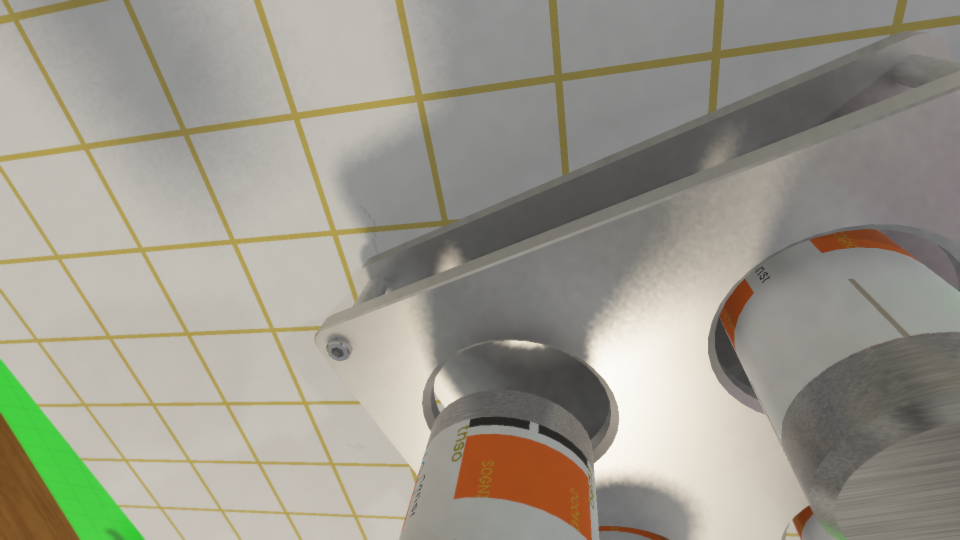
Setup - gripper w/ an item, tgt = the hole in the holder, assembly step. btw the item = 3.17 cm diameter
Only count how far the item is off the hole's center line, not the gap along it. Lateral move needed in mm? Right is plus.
0.9 mm
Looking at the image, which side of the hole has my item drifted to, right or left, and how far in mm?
Left, 0.9 mm
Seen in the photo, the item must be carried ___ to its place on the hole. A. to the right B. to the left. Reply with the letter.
A
